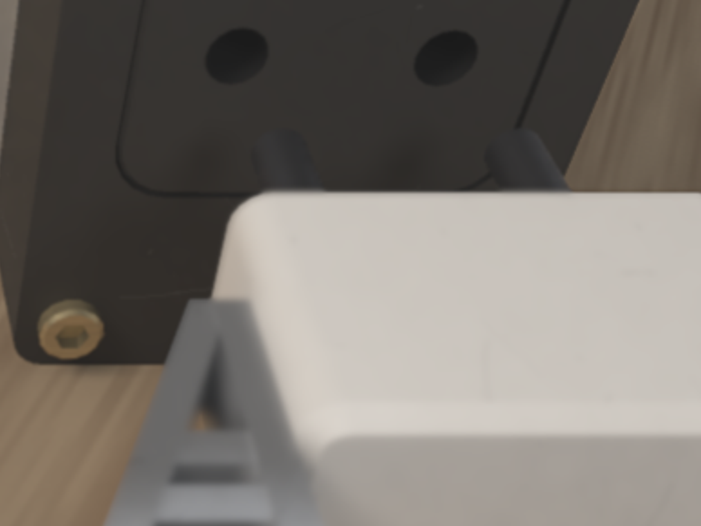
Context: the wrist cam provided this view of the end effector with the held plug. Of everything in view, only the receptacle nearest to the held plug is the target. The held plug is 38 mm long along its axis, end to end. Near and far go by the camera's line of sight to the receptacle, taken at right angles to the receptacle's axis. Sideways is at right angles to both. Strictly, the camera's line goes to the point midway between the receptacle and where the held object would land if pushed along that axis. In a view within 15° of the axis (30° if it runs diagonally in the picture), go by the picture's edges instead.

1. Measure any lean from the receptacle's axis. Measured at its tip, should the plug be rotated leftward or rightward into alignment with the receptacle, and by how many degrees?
Leftward, 3.3°
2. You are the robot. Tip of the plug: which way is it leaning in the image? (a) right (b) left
a
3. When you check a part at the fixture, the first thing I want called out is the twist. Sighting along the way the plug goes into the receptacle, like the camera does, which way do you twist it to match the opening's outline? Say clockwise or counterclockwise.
clockwise
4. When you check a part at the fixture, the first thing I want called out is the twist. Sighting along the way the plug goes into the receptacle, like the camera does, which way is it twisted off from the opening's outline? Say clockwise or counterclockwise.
counterclockwise
